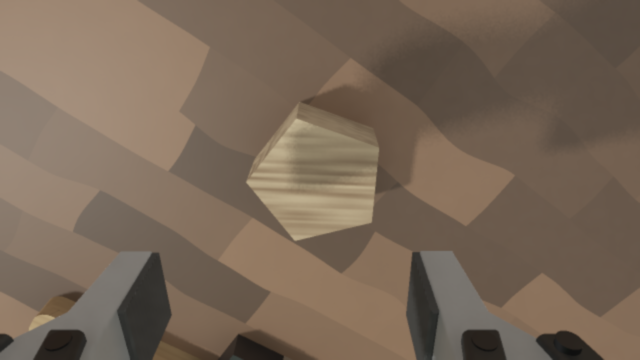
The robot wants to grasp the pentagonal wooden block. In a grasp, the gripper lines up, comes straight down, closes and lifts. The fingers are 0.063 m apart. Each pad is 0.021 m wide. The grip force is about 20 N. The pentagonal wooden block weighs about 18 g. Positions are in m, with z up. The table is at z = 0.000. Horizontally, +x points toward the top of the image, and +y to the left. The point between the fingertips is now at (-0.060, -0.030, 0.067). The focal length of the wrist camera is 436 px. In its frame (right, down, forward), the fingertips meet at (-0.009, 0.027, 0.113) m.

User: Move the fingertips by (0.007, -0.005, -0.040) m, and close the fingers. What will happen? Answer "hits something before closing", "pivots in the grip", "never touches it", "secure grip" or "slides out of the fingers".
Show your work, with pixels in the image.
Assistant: Open fingertips: (215, 191) and (403, 190)
Their height above the table: 0.027 m
Way in: clear.
Between the pads: nothing. They close 0.007 m short of it.
Answer: never touches it

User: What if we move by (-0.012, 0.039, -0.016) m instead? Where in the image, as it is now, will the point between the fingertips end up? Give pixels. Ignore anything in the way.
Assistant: (164, 278)
